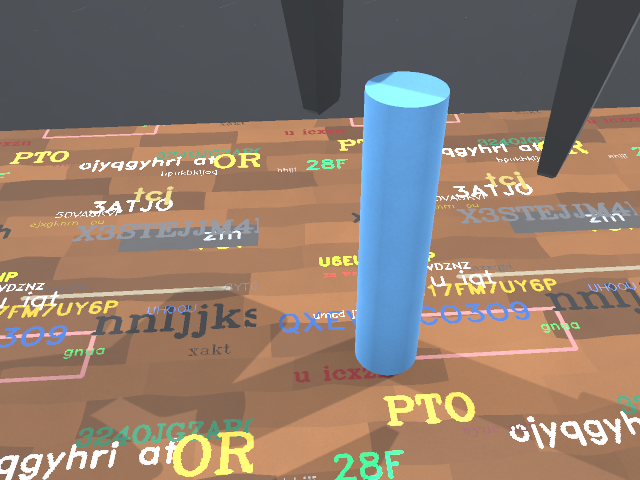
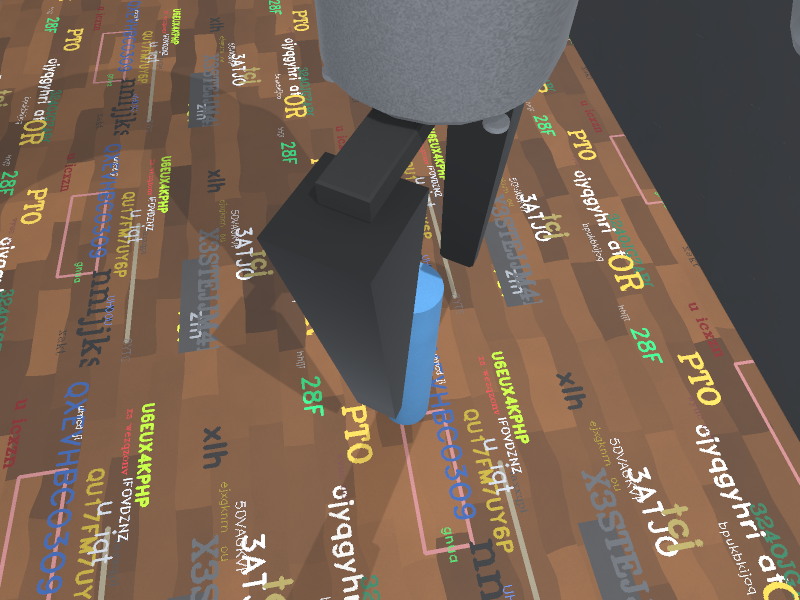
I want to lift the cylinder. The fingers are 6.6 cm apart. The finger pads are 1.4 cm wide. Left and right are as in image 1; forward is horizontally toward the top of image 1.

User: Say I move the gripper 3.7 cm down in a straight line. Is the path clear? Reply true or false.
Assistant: true
